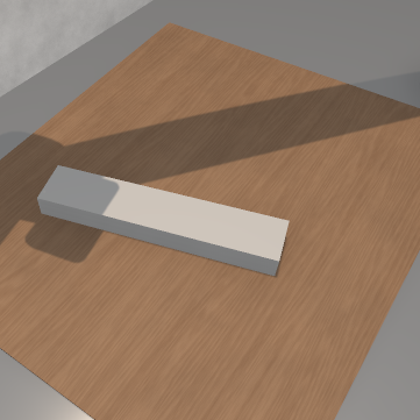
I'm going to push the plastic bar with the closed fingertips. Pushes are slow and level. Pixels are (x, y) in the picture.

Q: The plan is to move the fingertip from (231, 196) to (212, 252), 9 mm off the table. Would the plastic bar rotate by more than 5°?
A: Yes
